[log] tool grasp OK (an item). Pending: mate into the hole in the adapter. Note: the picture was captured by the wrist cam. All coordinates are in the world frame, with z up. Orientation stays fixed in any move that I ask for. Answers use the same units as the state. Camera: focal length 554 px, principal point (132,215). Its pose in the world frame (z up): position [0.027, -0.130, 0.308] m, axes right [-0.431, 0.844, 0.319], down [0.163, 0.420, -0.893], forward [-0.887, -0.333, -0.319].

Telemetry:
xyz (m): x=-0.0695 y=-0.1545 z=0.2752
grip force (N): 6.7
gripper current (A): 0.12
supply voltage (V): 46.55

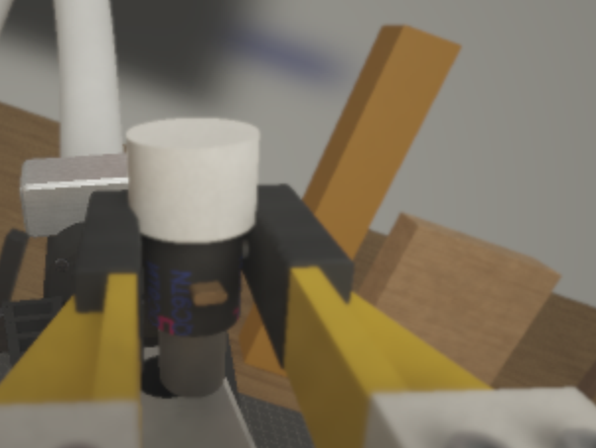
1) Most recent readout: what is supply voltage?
46.55 V
